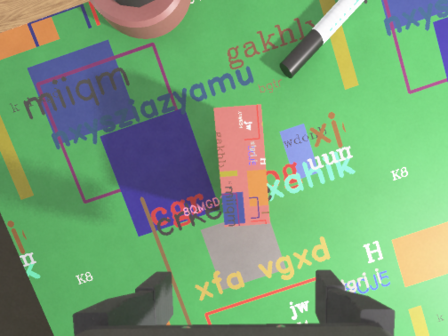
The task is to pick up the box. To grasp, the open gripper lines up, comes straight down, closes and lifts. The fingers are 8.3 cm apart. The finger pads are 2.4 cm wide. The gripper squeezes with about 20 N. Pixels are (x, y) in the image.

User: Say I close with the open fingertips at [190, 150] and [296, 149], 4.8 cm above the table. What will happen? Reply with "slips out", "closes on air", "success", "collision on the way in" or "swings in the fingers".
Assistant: success
